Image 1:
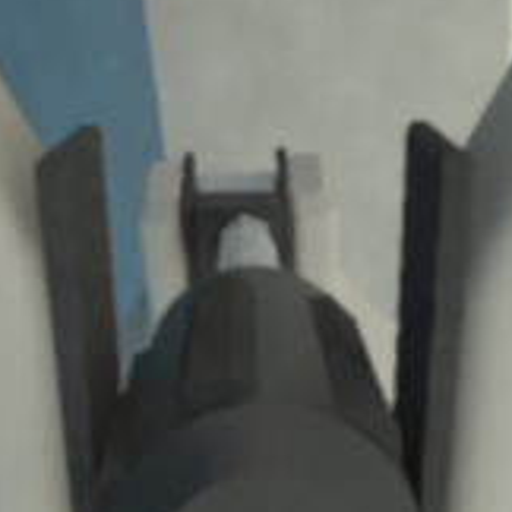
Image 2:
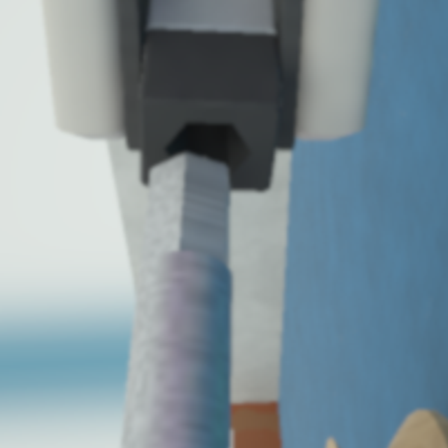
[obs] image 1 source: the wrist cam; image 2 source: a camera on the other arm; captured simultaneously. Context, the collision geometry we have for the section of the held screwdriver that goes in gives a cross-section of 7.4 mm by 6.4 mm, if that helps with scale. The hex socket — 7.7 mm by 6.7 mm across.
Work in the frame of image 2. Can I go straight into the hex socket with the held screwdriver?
No. Tilt the held screwdriver's tail end 4° toward the camera, pivoting on its tip. Roll it 21° counterclockwise, as seen from its tail end. Move the held screwdriver 1.4 mm right and 1.4 mm toward the camera. Then push it straight in.
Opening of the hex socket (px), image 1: (237, 247)
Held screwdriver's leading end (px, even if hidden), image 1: (246, 240)
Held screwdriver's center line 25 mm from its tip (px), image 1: (248, 280)
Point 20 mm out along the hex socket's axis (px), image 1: (235, 291)
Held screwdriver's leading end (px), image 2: (191, 176)
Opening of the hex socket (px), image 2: (208, 151)
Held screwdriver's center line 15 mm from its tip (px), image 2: (182, 334)
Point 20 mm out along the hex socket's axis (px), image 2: (203, 356)
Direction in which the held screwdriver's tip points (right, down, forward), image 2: [0.03, -0.78, 0.62]
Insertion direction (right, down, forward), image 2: [0.01, -0.73, 0.68]
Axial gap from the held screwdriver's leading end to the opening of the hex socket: 1.8 mm
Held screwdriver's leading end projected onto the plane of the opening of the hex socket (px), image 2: (192, 161)
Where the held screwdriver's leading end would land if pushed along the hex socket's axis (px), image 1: (246, 237)
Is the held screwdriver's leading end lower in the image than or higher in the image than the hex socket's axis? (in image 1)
Higher
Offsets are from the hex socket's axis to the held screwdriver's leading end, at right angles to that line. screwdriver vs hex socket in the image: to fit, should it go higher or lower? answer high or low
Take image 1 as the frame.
low
